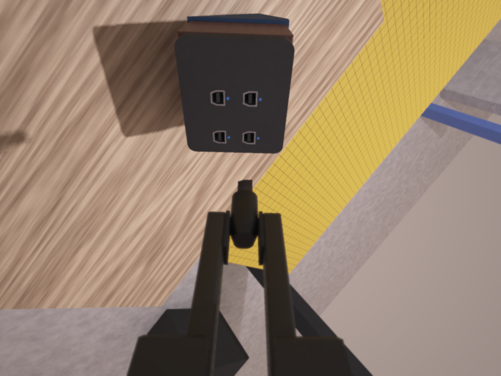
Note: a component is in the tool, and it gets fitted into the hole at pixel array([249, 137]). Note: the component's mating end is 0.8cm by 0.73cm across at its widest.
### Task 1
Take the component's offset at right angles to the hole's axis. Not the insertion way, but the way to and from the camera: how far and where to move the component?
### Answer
8 mm farther from the camera
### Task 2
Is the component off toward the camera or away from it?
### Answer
toward
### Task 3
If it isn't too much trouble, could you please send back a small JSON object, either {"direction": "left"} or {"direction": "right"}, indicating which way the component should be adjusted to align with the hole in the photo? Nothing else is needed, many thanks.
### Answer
{"direction": "right"}
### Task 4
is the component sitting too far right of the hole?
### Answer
no
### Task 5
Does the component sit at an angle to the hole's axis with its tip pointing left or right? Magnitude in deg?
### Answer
0°
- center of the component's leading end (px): (245, 185)
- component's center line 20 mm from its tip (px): (244, 212)
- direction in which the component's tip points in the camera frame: [0.00, -0.62, 0.78]
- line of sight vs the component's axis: 38°
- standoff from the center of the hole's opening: 67 mm
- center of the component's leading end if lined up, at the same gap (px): (248, 198)
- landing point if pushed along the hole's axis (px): (246, 127)
